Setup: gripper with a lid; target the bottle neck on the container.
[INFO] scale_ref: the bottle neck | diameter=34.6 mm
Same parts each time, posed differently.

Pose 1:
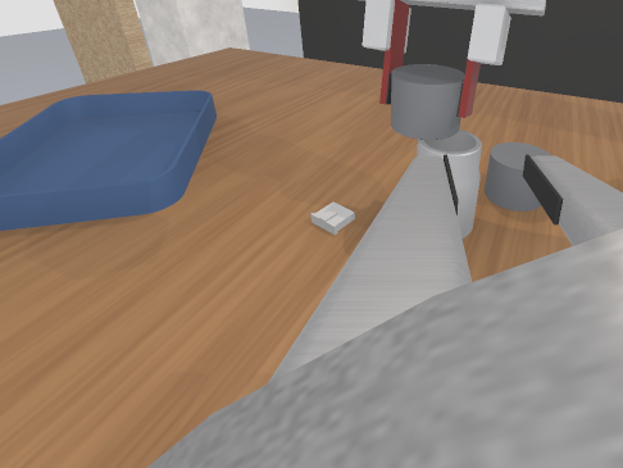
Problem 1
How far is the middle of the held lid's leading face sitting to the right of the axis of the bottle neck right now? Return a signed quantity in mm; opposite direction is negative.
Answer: -14.4

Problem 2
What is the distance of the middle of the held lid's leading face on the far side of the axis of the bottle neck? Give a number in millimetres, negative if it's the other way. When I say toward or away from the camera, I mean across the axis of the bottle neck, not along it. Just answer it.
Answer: 17.5

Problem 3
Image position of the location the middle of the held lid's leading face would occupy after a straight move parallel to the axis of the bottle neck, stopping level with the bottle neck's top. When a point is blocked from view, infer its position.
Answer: (425, 125)

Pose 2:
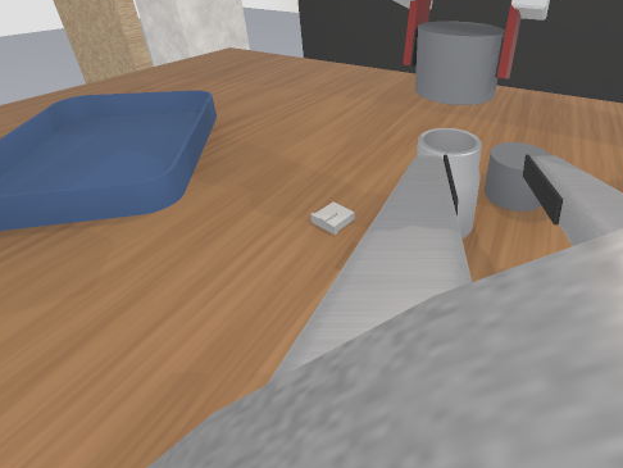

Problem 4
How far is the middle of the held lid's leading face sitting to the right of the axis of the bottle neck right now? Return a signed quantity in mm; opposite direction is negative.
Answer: 0.0

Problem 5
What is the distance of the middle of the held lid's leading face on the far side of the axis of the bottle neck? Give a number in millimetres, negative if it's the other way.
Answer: 0.0

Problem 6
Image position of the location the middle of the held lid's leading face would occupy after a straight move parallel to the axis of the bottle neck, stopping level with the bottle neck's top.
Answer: (449, 140)

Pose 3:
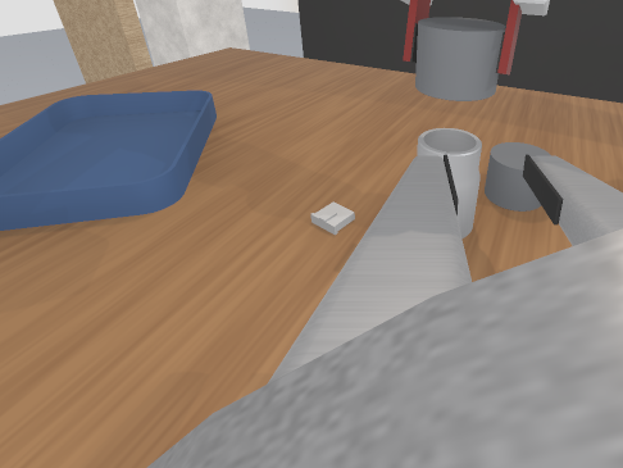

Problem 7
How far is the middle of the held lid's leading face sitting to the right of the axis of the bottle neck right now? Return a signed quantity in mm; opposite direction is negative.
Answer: 0.0

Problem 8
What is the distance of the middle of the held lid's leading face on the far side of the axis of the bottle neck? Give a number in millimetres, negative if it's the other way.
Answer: -0.1

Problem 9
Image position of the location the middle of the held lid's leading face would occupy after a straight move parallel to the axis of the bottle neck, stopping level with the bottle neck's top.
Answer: (449, 140)

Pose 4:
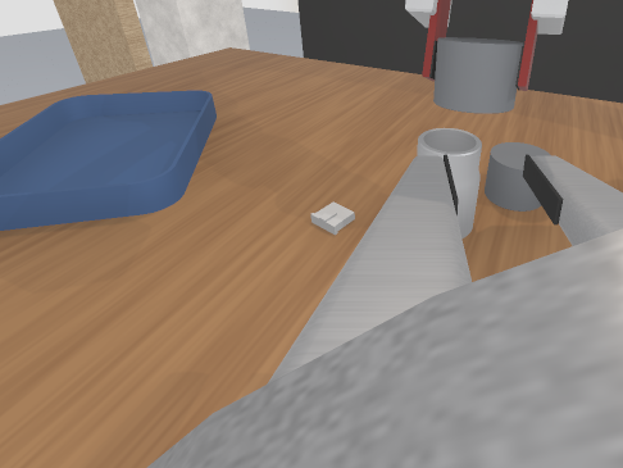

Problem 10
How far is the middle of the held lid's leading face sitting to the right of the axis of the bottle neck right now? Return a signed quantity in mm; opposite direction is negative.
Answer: 9.9

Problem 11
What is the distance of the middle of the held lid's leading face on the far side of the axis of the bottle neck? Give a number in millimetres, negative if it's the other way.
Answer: -1.4

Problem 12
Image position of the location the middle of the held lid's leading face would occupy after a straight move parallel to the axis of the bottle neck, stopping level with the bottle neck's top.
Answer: (468, 143)

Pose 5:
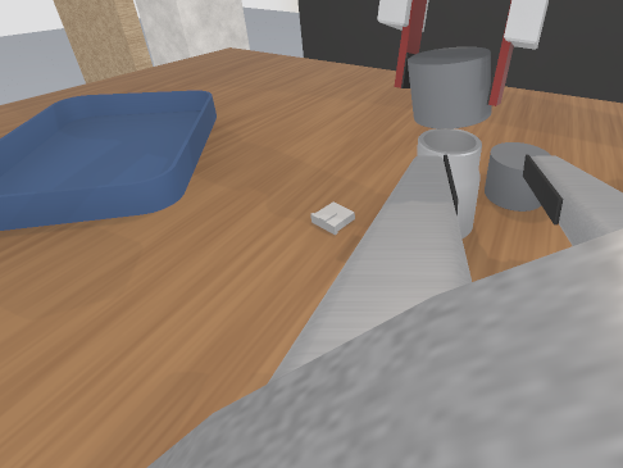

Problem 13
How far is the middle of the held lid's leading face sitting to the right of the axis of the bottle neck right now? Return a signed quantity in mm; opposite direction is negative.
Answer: -0.2

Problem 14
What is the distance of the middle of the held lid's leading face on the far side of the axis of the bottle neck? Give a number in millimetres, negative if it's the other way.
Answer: -0.1

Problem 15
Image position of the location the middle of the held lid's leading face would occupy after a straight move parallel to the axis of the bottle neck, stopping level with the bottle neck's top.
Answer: (449, 140)

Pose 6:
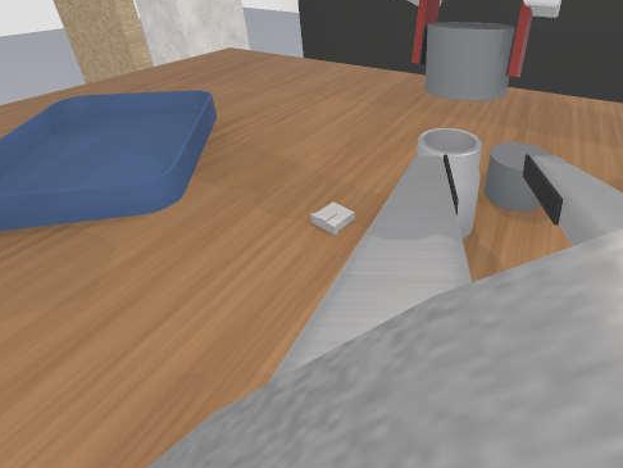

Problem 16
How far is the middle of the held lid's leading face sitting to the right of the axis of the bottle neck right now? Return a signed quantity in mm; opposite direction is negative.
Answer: 5.2

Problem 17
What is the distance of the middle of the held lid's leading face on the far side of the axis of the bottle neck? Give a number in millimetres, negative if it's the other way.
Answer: -1.9

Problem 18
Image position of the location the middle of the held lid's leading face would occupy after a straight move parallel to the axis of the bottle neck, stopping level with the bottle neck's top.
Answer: (459, 142)

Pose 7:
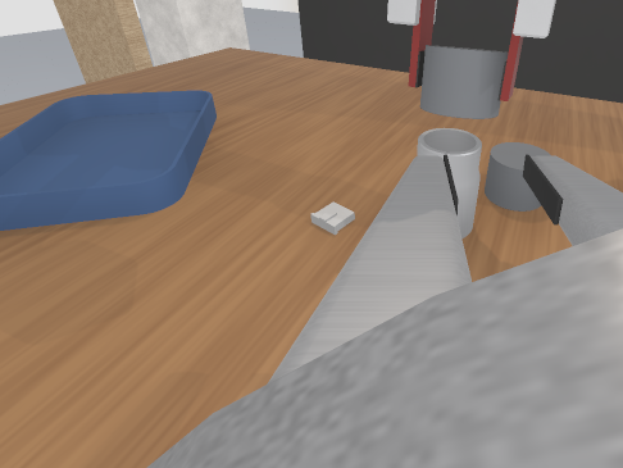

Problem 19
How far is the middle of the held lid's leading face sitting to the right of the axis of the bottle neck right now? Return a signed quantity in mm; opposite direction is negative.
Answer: 3.0

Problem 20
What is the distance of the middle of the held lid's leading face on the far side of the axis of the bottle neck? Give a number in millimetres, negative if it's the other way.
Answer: -0.9

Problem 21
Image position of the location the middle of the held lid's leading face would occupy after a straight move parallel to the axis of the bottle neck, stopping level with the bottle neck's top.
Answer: (455, 141)

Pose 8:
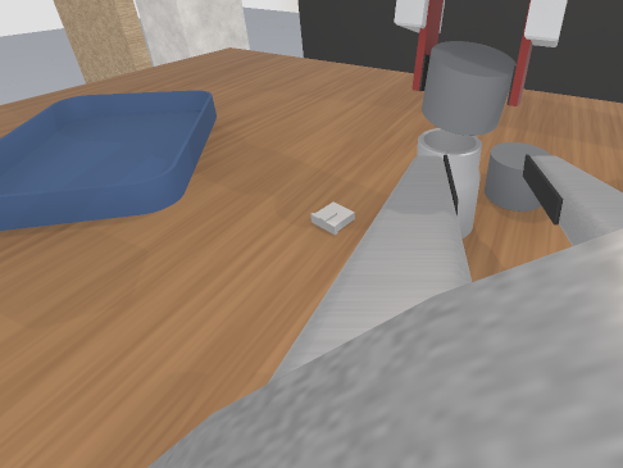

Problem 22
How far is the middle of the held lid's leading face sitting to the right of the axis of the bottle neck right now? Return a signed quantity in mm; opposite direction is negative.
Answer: 3.9

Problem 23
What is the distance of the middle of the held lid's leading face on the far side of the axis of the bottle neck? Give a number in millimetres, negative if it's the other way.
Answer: -1.0

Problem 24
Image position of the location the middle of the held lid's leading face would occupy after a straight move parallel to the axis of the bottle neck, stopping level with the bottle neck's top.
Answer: (456, 141)
